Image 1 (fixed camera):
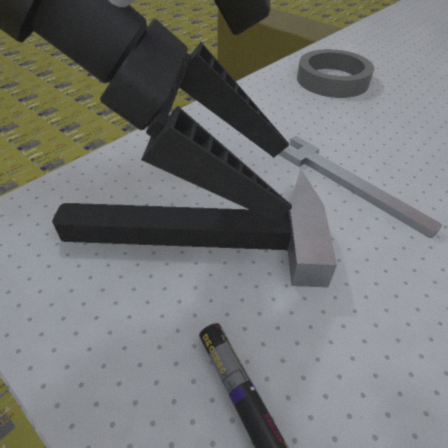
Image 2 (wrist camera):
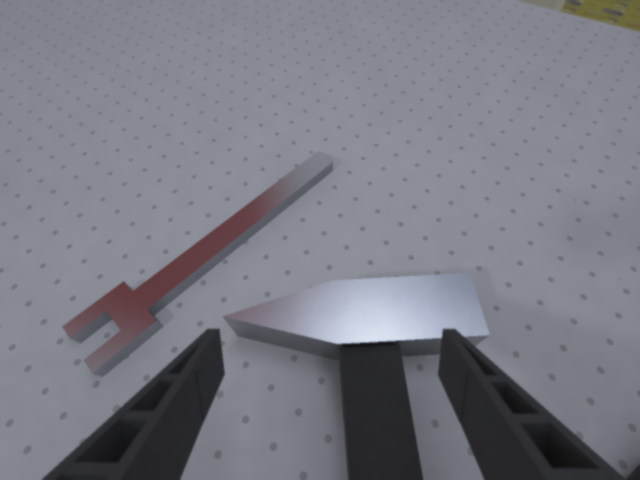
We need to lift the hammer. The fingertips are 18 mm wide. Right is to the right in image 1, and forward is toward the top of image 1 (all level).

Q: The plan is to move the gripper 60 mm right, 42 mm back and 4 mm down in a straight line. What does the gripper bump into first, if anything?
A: Nothing
